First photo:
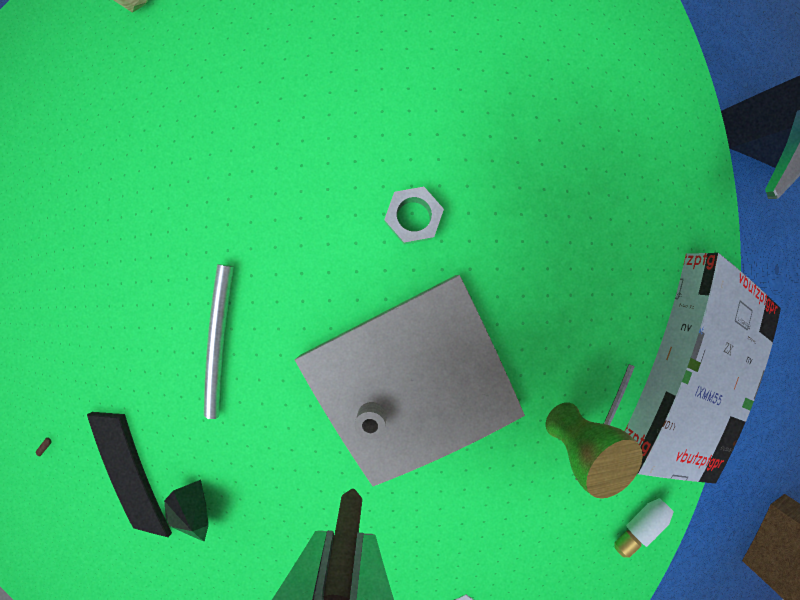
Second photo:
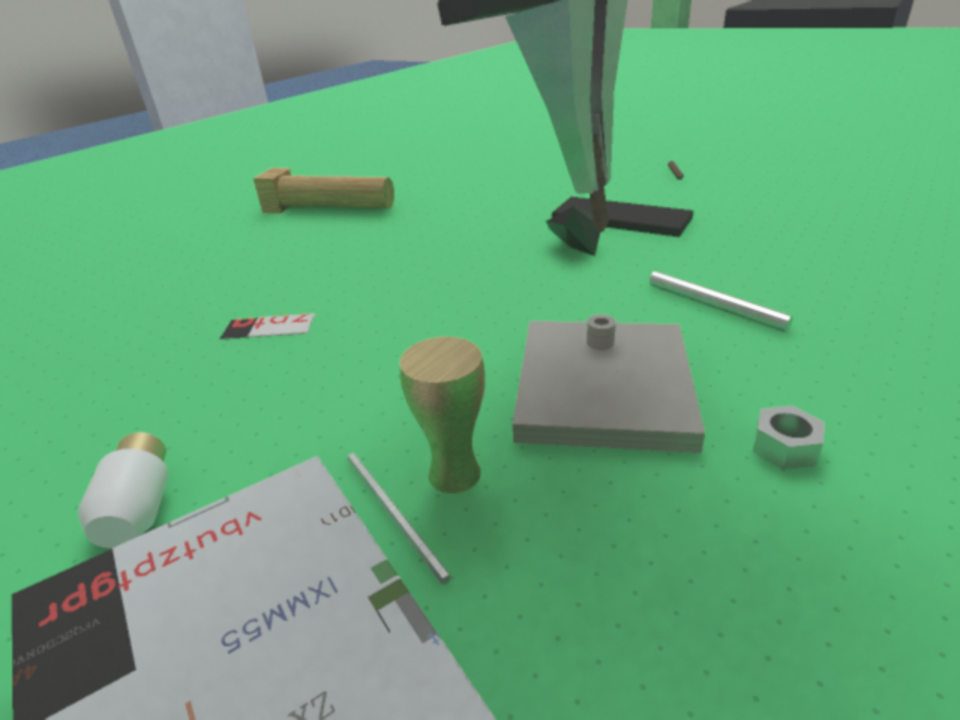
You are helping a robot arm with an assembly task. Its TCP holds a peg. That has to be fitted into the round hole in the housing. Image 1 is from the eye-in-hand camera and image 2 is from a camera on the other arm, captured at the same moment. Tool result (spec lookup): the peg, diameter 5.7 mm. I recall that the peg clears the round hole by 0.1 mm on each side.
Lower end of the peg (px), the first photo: [353, 490]
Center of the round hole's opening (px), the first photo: [370, 426]
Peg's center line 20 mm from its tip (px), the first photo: [344, 548]
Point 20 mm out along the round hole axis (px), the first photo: [364, 452]
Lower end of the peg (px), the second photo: [602, 231]
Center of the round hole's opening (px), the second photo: [601, 321]
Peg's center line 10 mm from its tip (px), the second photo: [598, 205]
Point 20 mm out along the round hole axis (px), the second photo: [604, 276]
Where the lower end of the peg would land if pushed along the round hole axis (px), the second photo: [597, 317]
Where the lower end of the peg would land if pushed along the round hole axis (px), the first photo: [365, 432]

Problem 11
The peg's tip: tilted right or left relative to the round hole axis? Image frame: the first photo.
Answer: Left

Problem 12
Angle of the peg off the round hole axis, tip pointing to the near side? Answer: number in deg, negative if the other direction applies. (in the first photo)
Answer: 11

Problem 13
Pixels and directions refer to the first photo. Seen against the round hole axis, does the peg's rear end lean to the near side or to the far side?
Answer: Far side

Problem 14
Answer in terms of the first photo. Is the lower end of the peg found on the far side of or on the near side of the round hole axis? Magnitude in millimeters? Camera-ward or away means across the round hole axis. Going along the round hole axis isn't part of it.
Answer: 3 mm to the far side

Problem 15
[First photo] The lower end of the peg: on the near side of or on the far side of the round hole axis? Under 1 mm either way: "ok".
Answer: Far side
